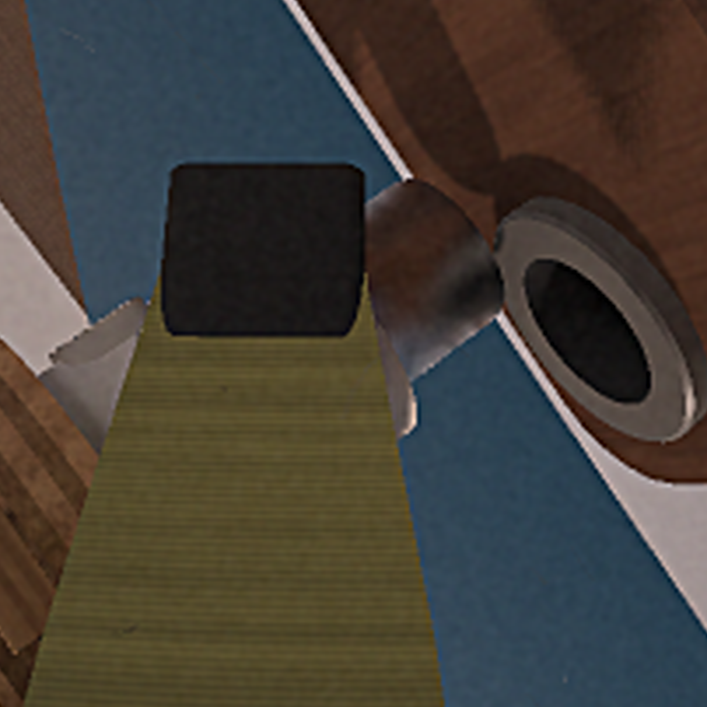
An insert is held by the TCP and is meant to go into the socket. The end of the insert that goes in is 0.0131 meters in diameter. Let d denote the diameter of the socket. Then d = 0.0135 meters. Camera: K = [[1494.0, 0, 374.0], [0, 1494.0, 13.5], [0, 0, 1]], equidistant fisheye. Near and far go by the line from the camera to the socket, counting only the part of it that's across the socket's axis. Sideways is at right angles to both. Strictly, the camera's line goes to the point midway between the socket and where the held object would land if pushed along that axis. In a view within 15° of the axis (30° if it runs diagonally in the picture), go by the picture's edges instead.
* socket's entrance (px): (585, 332)
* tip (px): (450, 246)
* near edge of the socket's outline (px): (620, 311)
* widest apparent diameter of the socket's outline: 178 px
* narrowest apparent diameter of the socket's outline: 76 px
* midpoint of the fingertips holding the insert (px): (281, 303)
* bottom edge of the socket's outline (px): (640, 403)
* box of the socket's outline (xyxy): [523, 258, 650, 404]
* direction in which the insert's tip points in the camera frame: [0.77, -0.48, 0.43]
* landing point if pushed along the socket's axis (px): (470, 231)
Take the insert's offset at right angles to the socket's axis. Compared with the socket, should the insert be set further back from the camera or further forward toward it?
Further forward
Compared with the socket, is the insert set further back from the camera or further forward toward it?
Further back
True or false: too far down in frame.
False
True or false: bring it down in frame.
True
